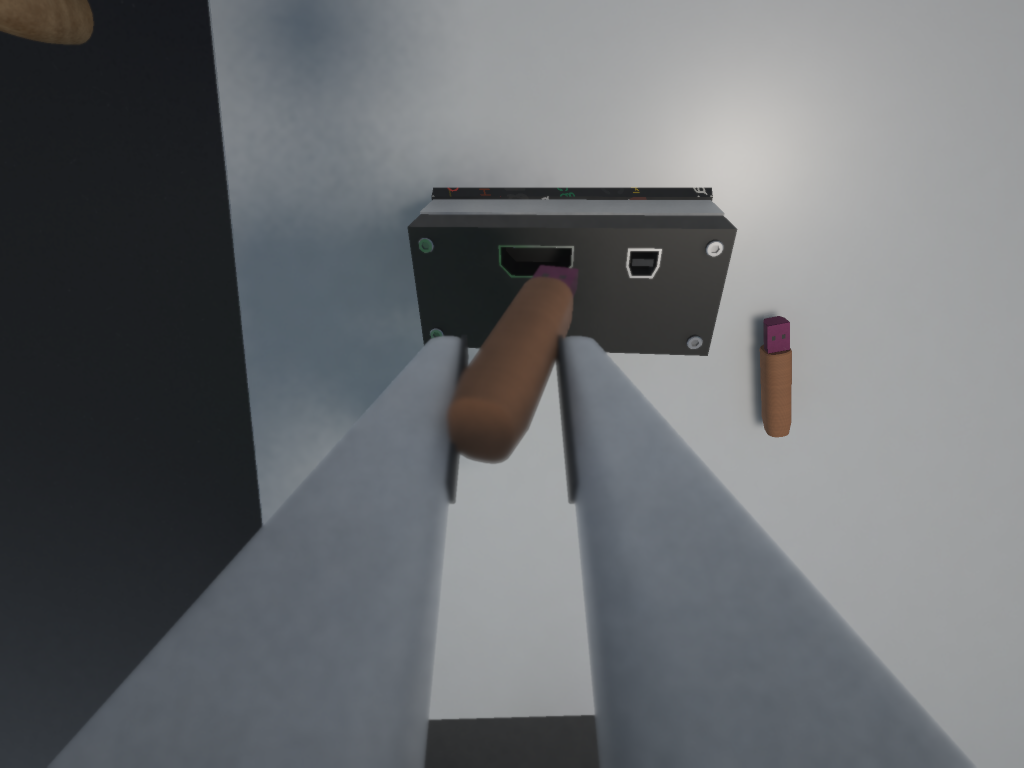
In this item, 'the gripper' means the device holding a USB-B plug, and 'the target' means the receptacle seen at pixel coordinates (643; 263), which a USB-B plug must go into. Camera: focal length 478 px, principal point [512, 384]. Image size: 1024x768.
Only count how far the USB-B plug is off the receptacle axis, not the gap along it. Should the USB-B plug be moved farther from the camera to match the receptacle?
Yes

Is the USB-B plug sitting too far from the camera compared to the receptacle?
No

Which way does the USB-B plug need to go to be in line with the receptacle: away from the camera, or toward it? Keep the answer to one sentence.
It needs to go away from the camera.

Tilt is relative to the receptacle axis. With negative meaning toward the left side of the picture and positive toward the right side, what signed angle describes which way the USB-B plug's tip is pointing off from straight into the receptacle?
+9°

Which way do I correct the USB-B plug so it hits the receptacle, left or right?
right

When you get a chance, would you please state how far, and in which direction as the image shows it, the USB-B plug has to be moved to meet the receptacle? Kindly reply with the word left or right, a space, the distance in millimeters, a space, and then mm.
right 21 mm

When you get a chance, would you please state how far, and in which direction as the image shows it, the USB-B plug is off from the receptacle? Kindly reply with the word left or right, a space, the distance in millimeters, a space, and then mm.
left 21 mm

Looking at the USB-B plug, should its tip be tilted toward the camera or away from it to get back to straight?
toward

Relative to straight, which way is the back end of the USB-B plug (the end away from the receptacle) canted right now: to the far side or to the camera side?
Camera side

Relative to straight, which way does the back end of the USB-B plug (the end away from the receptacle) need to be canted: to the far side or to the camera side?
Far side
